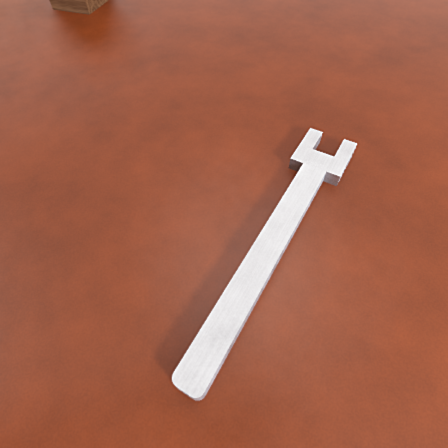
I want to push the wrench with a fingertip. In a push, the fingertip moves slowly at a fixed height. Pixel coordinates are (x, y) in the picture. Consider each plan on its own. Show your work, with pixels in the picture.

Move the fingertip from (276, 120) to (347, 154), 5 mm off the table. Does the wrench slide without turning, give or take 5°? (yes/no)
Center of mass: (282, 224)
Looking along the push, its line passes 75 mm left of the center of mass.
Pushing on the left turns it clockwise.
Answer: no

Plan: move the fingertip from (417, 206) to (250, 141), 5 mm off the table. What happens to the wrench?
Center of mass: (282, 224)
Looking along the push, its line passes 52 mm right of the center of mass.
Pushing on the right turns it counterclockwise.
Answer: It slides, and turns counterclockwise by about 40° (seen from above).

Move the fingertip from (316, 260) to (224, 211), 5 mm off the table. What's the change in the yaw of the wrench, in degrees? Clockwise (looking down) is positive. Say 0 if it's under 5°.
Center of mass: (282, 224)
Looking along the push, its line passes 11 mm left of the center of mass.
Pushing on the left turns it clockwise.
Answer: 30
